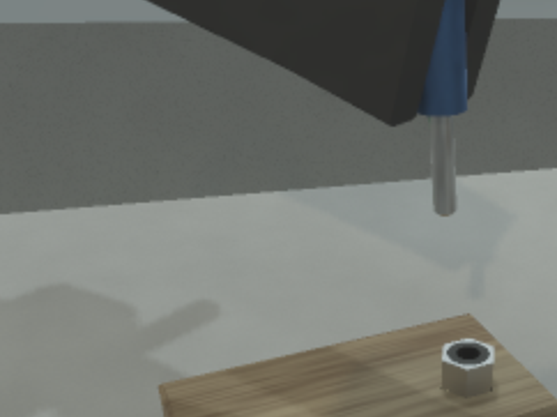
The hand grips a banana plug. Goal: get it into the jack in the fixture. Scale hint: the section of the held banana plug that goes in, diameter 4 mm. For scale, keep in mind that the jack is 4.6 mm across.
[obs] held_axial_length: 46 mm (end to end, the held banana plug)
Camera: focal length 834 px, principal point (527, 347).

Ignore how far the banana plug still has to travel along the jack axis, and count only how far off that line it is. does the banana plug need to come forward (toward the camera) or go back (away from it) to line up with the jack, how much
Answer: forward, 3.2 mm
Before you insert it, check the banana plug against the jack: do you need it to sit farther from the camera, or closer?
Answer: Closer
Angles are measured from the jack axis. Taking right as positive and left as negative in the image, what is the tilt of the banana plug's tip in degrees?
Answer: 4°
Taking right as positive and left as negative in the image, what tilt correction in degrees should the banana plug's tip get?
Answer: -4°
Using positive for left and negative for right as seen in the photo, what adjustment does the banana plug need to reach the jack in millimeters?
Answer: -4.8 mm
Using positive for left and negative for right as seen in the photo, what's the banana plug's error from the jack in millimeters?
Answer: +4.8 mm
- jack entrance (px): (468, 353)
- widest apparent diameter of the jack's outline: 25 px
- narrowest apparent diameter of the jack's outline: 13 px
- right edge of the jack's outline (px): (480, 353)
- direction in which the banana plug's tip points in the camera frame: [-0.01, 0.85, 0.53]
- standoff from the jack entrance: 26.5 mm
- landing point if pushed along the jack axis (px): (442, 343)
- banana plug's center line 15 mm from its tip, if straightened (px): (447, 127)
